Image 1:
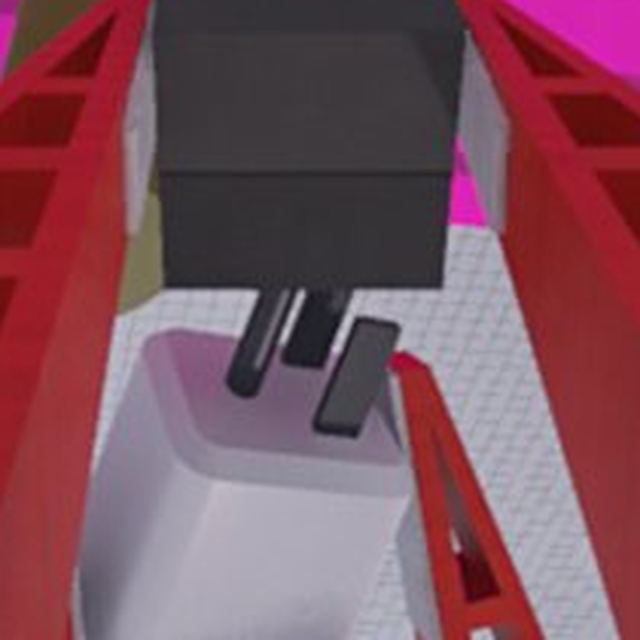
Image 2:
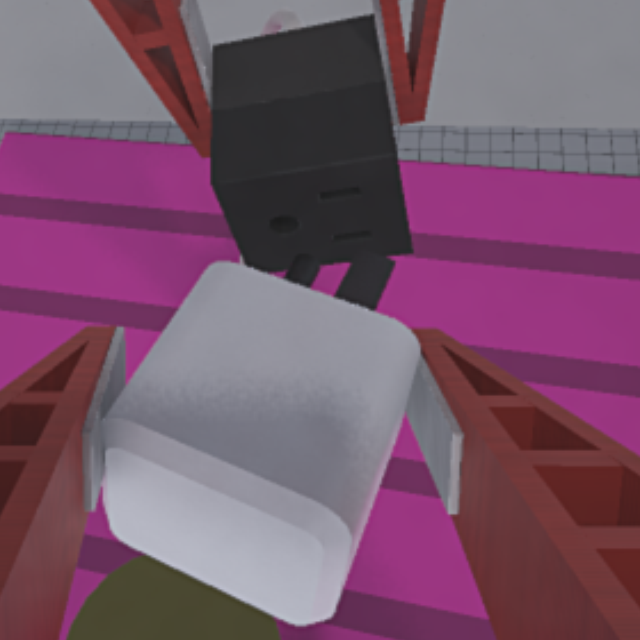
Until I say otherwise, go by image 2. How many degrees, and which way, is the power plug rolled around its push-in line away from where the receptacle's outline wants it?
15° clockwise.

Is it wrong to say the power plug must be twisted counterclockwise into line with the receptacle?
No

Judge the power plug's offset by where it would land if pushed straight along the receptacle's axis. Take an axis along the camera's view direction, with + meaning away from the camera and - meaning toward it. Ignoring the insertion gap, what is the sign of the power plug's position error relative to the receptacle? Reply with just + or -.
-

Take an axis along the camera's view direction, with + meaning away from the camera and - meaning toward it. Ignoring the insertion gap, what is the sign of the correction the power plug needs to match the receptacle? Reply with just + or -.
+

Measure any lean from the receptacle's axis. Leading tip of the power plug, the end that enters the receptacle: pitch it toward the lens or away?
Toward the lens

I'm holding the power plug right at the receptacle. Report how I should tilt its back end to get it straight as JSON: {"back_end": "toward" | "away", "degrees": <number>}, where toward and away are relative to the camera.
{"back_end": "away", "degrees": 16}

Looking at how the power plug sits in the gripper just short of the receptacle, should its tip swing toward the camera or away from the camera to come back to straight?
Its tip should swing 16° toward the camera.

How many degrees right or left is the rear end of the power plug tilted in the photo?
22° left.

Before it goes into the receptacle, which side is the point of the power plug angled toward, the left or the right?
It's angled toward the right.

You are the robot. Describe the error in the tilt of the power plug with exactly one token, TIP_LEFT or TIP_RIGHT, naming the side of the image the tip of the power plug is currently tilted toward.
TIP_RIGHT

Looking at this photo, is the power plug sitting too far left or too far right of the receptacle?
It's sitting too far right.
